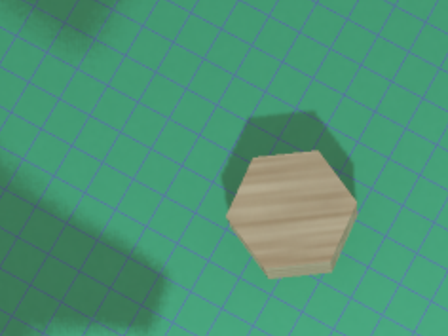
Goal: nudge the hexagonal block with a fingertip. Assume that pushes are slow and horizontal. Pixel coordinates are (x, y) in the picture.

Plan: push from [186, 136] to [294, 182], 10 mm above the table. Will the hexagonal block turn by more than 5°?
Yes.
